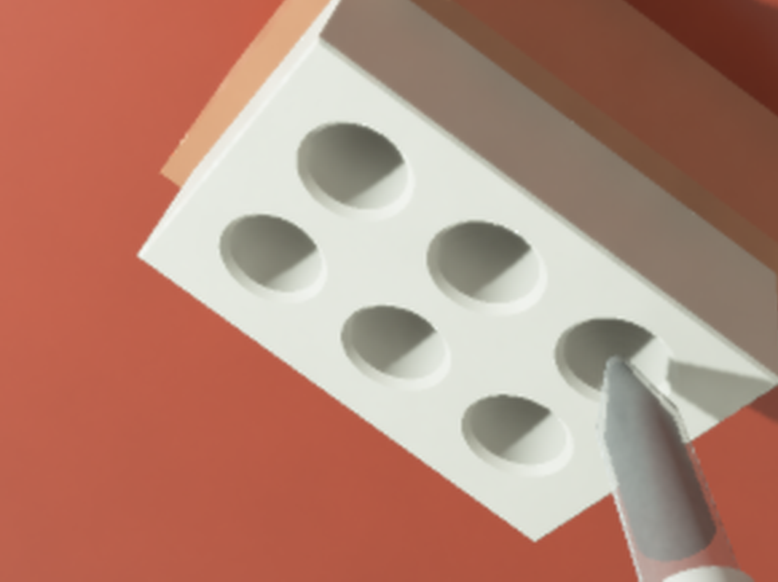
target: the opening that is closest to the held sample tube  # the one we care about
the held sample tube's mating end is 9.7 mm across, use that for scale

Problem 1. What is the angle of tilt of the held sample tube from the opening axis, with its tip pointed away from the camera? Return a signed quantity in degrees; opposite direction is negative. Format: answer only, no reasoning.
-2
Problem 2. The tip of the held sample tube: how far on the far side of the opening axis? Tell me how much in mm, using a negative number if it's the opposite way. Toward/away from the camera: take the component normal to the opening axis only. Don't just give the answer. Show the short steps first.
Tip at (616, 362), opening at (615, 363)
Gap along the axis ≈ 1.7 mm
Pushed straight in, it lands at (617, 351)
Its miss has a component of 12.6 px toward the camera
Scale that way ≈ 6.08 px/mm
Offset = 12.6 / 6.08 = 2.1 mm
=> -2.1
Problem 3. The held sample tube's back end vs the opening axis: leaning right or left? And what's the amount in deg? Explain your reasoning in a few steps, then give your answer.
Tip at (616, 362)
20 mm back along its center line: (670, 519)
If it were straight, that would be at (602, 511)
The difference has a component of 69.3 px right
At about 10.21 px/mm, that's 69.3 / 10.21 = 6.8 mm
Its back end leans asin(6.8 / 20) = 20° that way, so its tip points left
=> Right, 20 degrees
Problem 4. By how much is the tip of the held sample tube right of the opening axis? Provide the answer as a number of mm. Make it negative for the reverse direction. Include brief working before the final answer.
Tip at (616, 362), opening at (615, 363)
Gap along the axis ≈ 1.7 mm
Pushed straight in, it lands at (617, 351)
Its miss has a component of 1.6 px right
Scale that way ≈ 8.62 px/mm
Offset = 1.6 / 8.62 = 0.2 mm
=> 0.2
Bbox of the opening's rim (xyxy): [562, 323, 669, 402]
